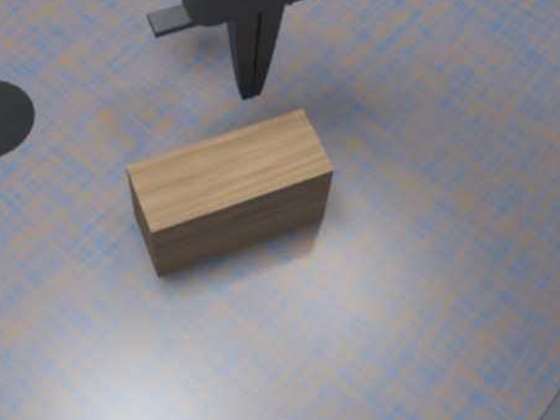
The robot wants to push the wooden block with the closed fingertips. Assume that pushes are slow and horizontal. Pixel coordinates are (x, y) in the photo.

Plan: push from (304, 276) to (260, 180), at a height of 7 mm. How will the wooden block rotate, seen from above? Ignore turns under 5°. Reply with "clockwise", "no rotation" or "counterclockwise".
counterclockwise

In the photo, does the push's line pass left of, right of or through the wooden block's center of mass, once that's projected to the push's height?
Right of it

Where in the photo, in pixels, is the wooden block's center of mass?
(229, 193)

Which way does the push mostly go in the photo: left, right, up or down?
up
